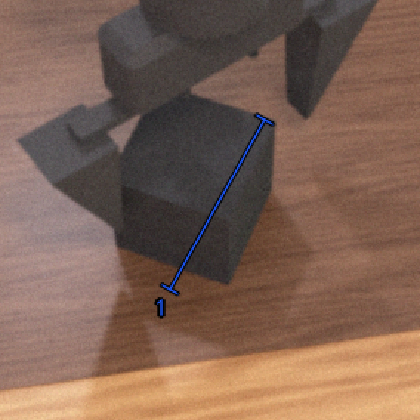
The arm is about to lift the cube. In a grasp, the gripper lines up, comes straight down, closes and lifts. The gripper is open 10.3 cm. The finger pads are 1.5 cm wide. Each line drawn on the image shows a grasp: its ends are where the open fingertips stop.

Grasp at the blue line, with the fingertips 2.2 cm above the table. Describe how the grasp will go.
It's held firmly, and lifts cleanly.
